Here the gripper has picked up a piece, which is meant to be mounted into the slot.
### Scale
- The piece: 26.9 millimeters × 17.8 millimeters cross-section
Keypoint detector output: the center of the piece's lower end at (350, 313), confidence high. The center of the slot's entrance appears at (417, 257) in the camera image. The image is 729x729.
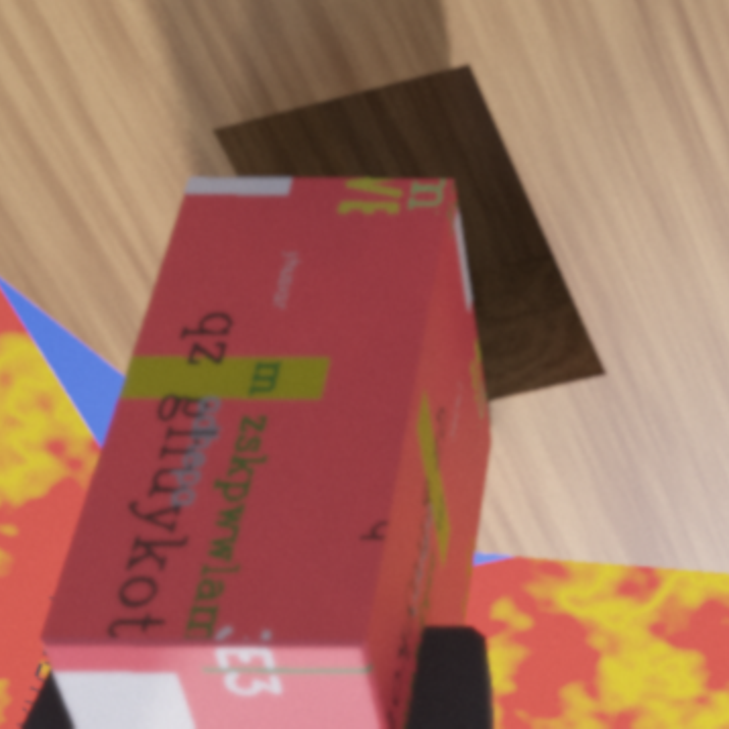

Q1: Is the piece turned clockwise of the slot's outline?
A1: Yes.
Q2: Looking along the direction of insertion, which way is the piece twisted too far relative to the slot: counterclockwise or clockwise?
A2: clockwise
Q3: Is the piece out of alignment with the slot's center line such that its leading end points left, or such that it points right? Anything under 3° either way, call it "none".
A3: none
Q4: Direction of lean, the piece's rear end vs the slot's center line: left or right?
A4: Right
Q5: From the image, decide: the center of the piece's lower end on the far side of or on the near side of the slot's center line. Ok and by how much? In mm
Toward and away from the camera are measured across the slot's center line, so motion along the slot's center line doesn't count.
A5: Far side, 5 mm
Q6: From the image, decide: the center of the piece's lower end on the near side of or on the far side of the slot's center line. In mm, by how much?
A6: Far side, 5 mm
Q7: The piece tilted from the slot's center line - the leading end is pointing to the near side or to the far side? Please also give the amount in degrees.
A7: Near side, 8.3°
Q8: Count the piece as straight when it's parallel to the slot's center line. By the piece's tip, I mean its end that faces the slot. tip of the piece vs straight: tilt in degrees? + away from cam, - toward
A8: -8.3°
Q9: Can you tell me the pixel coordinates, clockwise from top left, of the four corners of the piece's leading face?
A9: (190, 174), (454, 175), (492, 436), (258, 435)
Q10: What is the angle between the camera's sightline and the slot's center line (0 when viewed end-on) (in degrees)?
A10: 37.7°
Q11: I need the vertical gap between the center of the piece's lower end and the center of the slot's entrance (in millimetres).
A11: 2 mm
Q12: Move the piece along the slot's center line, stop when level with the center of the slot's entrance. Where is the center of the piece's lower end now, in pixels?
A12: (355, 294)
